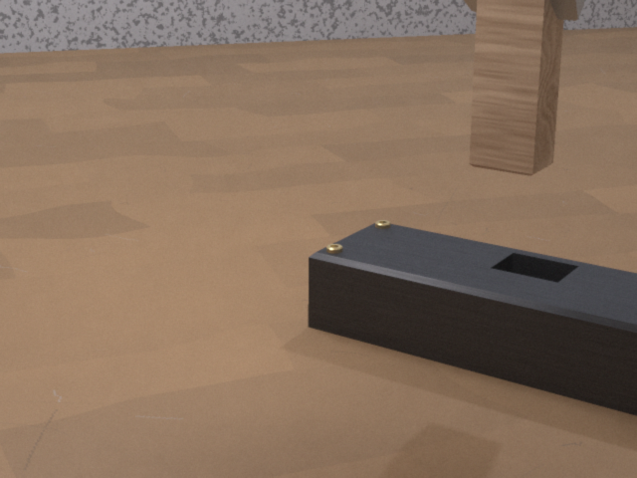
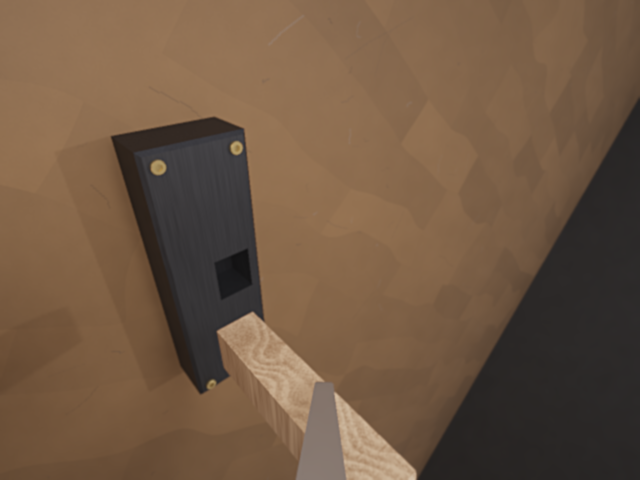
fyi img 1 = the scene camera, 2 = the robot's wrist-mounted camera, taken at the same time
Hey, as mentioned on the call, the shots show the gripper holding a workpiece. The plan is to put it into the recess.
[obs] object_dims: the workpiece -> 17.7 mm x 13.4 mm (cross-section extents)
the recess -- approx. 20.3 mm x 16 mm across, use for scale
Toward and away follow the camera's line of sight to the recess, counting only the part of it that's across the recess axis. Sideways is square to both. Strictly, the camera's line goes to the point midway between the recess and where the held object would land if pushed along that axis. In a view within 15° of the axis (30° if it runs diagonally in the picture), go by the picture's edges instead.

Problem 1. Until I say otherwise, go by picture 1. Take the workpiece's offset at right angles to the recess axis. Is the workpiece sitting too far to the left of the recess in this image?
Yes
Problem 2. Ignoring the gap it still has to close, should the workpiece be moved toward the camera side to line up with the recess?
No
